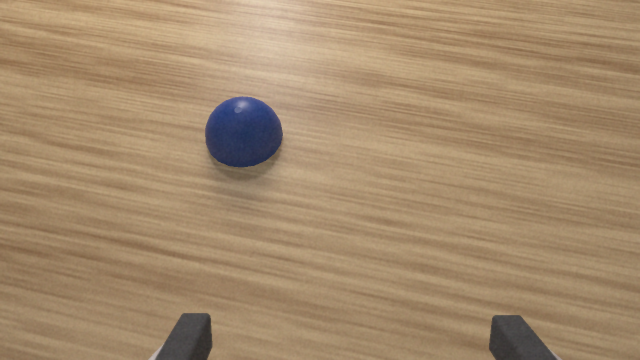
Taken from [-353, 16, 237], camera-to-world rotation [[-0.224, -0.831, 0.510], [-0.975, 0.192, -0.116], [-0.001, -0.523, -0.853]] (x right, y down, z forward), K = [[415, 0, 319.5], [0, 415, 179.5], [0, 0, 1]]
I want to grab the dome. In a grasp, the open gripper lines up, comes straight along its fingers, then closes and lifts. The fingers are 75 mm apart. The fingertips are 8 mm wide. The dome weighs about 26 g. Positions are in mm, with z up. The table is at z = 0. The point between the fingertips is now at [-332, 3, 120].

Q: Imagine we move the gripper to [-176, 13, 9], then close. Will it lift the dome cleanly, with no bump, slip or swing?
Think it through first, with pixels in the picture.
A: Open fingertips: [211, 137] and [320, 138]
Their height above the table: 9 mm
Way in: a finger hits the dome at [209, 140].
Answer: No
